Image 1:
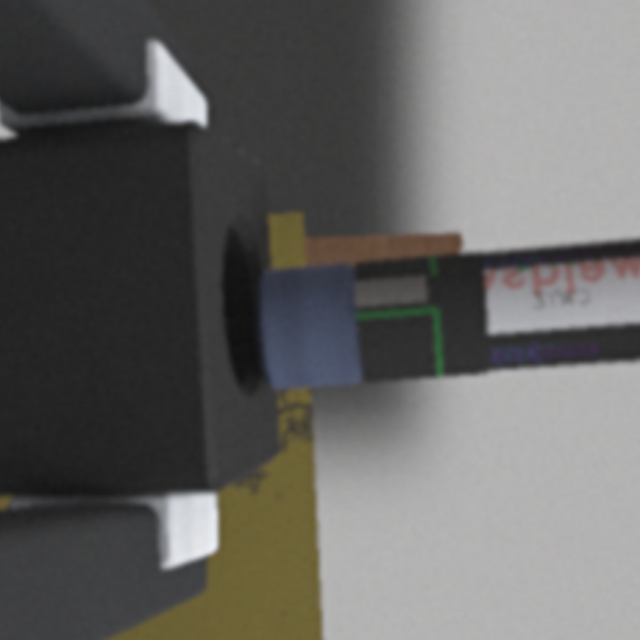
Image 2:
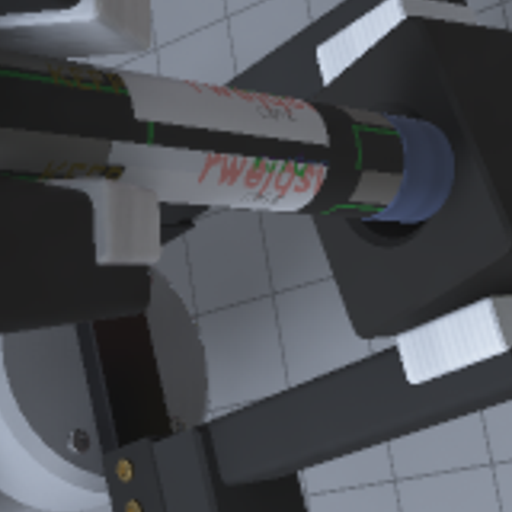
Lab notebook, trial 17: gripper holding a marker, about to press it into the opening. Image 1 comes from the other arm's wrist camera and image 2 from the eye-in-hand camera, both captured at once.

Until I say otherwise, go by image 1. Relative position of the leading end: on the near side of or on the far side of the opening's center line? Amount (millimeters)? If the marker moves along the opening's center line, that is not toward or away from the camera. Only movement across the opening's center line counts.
far side, 6 mm
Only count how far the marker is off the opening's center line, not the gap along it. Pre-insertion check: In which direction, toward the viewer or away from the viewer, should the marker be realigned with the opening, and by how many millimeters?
Toward the viewer, 6 mm
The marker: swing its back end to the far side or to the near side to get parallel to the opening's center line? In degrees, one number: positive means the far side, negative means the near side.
-4
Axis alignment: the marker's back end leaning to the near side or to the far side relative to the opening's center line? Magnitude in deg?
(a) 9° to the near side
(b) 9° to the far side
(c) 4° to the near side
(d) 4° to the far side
d
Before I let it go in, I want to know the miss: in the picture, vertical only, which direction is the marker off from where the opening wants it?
Down
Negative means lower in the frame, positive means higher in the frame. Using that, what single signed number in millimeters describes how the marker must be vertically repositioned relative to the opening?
+3 mm
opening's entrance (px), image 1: (245, 306)
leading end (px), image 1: (263, 330)
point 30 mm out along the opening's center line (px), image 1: (503, 292)
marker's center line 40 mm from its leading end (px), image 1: (594, 304)
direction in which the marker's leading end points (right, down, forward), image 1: [-0.99, 0.06, 0.14]
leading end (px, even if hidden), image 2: (417, 171)
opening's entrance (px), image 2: (386, 174)
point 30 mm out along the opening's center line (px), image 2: (233, 170)
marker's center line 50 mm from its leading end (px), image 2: (150, 138)
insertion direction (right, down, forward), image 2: [0.75, -0.01, 0.66]
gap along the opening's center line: 1 mm
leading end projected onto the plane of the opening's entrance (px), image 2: (420, 171)
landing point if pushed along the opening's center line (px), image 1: (258, 330)
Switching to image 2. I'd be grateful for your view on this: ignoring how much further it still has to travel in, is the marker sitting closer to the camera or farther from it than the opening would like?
closer
